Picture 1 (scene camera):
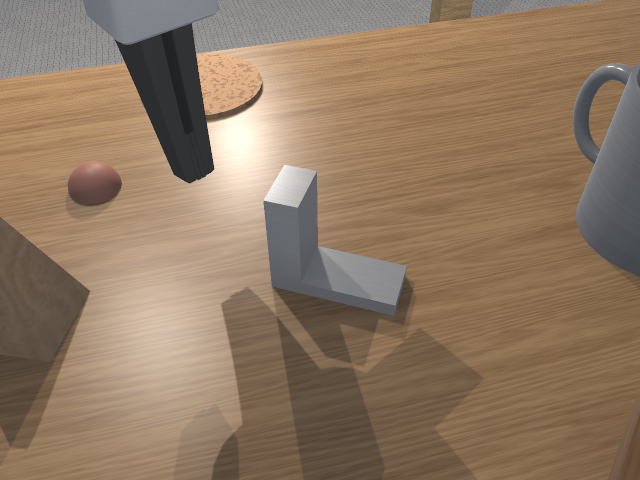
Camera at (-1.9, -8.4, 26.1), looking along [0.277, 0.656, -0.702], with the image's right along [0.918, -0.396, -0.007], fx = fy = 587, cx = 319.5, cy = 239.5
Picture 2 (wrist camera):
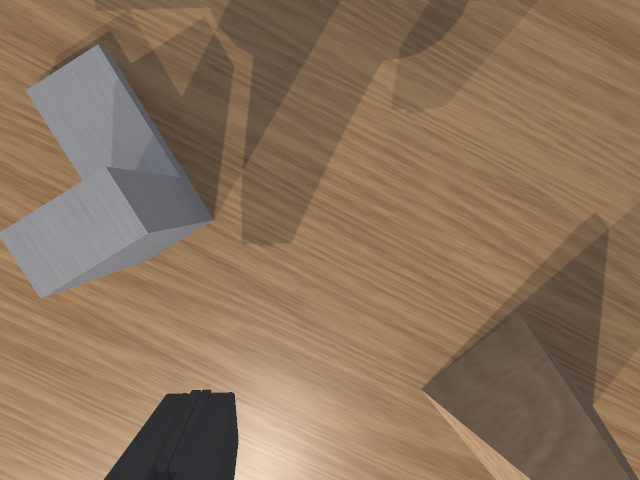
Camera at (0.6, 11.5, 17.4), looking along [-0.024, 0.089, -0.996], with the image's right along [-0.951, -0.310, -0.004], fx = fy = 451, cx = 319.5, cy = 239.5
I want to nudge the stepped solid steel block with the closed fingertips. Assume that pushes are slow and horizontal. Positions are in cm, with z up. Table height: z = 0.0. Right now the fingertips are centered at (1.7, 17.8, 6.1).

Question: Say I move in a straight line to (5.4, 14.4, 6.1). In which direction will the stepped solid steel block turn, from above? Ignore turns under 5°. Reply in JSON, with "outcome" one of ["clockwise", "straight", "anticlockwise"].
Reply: {"outcome": "straight"}
